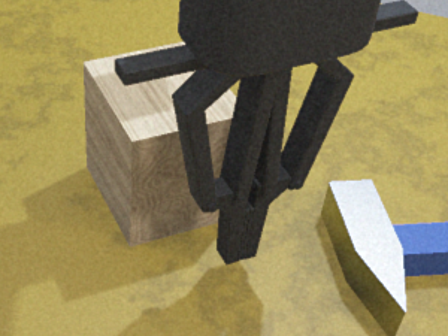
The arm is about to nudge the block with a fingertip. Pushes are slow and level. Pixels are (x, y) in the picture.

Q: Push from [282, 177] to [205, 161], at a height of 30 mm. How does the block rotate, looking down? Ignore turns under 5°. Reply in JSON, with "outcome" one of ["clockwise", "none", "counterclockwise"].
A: {"outcome": "clockwise"}
